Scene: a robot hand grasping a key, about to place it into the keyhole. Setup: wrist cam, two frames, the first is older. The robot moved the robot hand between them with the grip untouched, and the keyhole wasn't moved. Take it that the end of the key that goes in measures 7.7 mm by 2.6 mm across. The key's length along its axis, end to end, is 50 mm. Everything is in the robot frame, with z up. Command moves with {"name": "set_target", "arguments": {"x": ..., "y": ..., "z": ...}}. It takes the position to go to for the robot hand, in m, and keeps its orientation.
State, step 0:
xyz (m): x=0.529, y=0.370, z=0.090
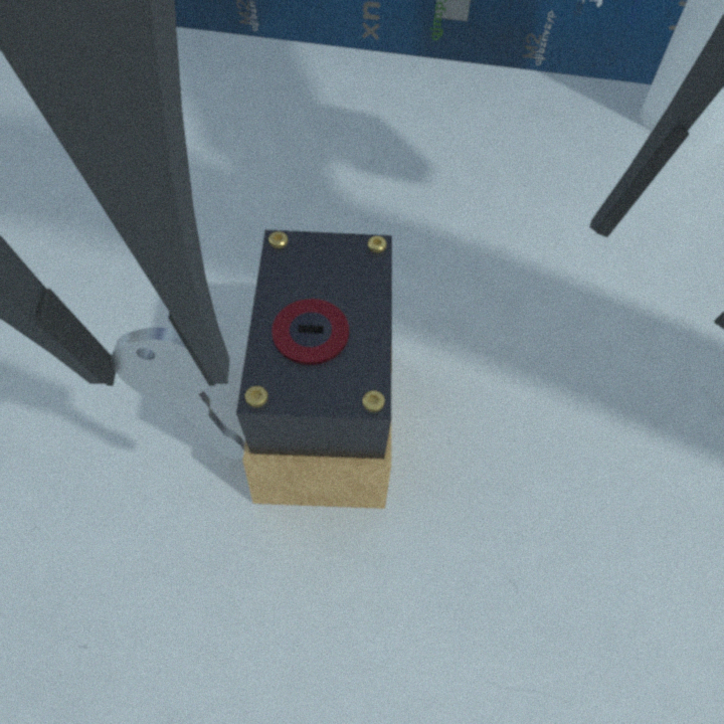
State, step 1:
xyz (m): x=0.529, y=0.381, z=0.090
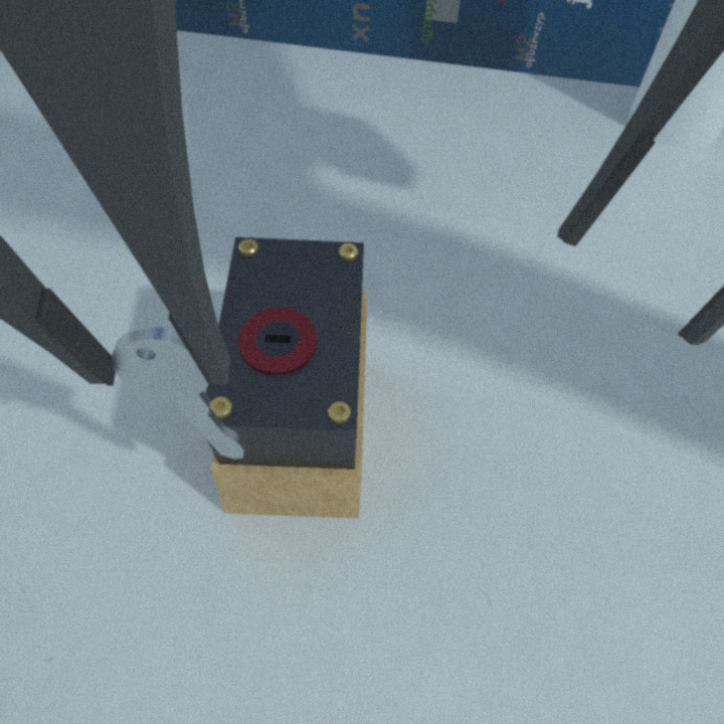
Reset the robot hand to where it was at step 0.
{"name": "set_target", "arguments": {"x": 0.529, "y": 0.370, "z": 0.090}}
